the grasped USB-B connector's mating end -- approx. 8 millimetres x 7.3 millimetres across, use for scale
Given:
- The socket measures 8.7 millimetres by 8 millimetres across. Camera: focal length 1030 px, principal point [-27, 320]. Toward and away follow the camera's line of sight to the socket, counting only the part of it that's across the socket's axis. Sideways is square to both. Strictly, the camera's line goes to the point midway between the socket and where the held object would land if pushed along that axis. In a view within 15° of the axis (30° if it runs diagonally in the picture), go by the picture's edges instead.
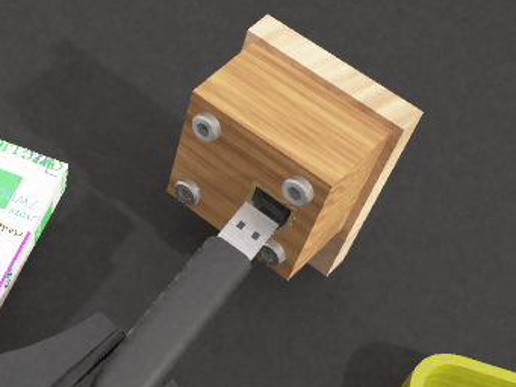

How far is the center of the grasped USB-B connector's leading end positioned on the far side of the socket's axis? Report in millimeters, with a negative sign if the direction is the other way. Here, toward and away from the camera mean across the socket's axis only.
0

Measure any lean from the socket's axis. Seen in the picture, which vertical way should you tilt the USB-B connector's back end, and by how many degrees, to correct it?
Up, 7°

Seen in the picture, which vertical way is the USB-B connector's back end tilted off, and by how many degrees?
Down, 7°

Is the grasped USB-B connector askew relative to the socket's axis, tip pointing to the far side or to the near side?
far side

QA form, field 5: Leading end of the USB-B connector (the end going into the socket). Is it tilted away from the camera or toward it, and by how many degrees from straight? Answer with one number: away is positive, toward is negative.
2°

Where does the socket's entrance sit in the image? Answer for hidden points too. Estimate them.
[269, 210]

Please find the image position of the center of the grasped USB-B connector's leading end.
[256, 221]

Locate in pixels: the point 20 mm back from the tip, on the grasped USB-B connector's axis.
[203, 286]

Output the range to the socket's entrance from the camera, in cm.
21.9 cm

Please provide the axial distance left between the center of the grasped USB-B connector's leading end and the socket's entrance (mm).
4

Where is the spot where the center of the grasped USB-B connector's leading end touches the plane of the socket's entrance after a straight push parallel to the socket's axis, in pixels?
[269, 210]

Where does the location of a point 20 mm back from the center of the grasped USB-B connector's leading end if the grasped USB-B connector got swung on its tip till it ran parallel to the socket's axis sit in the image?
[192, 279]
